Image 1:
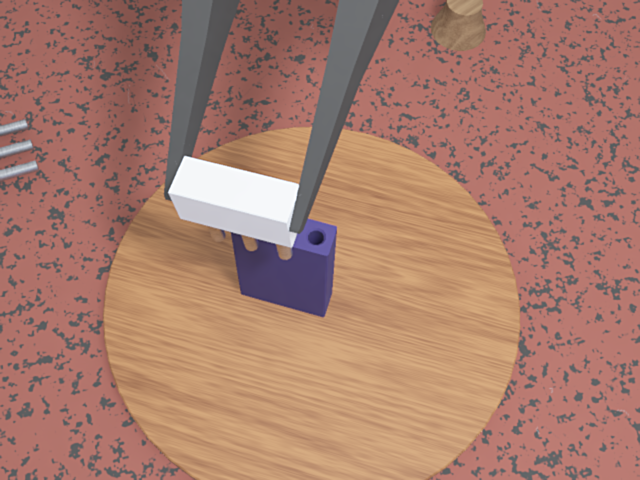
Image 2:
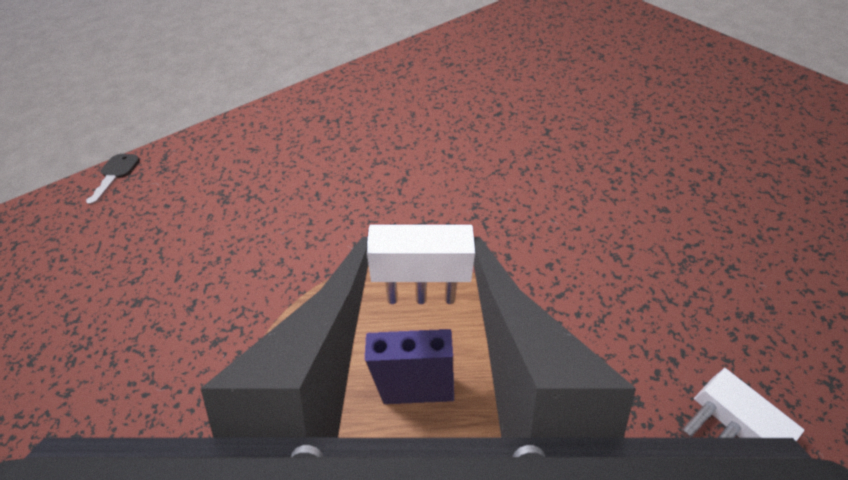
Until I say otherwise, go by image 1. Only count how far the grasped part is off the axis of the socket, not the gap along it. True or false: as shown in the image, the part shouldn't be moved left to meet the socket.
True
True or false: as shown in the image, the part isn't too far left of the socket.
False
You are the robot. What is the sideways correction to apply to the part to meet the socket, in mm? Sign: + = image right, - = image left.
+11.4 mm
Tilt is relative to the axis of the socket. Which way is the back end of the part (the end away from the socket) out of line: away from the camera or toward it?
Toward it
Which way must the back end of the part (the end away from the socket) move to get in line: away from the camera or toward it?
Away from the camera
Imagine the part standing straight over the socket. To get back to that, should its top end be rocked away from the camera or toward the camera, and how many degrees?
Away from the camera, 1.7 degrees.
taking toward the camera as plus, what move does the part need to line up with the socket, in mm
-11.3 mm
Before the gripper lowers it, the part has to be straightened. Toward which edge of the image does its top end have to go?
Right
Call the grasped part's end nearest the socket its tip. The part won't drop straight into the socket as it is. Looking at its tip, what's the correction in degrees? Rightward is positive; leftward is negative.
-4.7°
